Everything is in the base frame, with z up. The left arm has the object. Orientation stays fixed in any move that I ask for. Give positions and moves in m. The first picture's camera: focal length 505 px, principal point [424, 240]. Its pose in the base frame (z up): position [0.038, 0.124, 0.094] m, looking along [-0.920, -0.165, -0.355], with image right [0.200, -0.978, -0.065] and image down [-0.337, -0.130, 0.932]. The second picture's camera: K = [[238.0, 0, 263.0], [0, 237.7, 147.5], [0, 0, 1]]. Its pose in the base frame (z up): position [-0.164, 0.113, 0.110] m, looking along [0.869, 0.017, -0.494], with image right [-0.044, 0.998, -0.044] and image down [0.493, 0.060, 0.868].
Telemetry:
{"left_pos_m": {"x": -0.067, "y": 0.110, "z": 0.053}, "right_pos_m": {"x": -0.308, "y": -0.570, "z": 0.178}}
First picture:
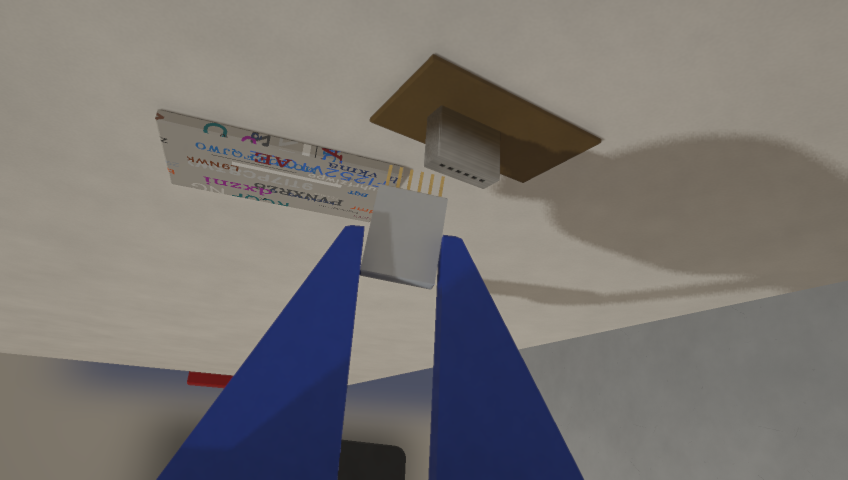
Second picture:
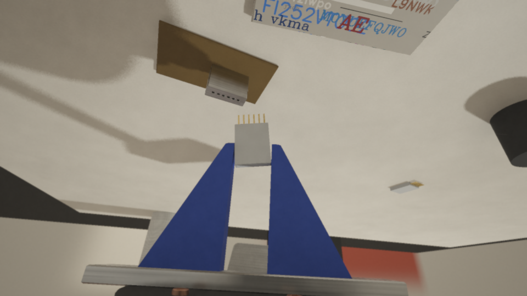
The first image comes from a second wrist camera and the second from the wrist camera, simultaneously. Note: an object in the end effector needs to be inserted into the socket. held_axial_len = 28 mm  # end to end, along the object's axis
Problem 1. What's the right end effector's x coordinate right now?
-0.308 m

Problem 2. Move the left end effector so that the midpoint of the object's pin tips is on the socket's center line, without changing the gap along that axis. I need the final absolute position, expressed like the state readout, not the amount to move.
{"x": -0.074, "y": 0.097, "z": 0.053}
